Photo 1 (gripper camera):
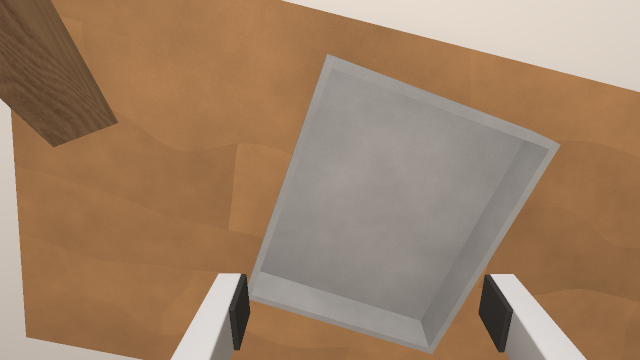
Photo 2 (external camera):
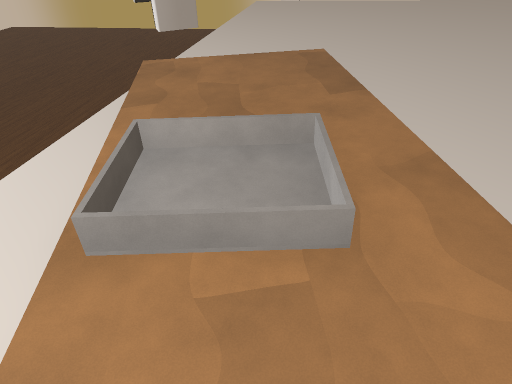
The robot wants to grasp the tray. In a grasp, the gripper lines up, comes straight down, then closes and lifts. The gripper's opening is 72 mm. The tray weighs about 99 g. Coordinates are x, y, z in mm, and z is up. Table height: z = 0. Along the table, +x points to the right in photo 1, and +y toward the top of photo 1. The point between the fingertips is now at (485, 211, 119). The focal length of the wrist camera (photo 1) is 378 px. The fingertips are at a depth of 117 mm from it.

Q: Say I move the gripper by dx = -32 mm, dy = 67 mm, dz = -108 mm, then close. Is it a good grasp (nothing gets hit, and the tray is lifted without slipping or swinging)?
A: No.

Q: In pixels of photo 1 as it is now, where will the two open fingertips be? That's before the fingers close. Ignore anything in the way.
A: (220, 51) and (359, 49)

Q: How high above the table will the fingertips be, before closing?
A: 12 mm
